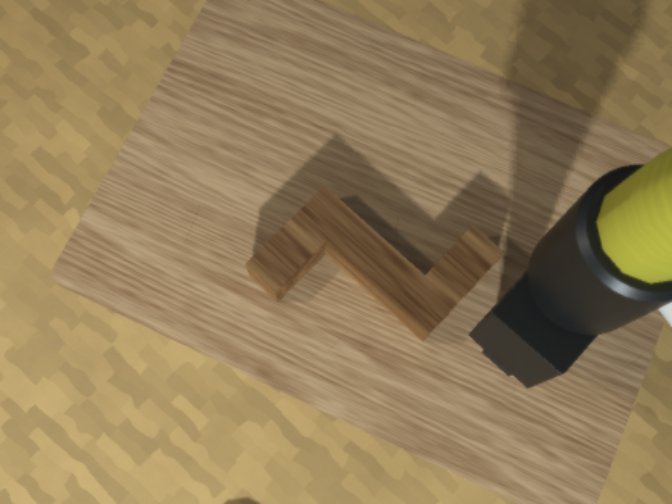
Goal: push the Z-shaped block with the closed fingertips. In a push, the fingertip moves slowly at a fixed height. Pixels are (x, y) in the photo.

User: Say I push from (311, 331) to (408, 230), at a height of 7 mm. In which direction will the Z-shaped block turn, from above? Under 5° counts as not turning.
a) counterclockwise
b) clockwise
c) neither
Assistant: c
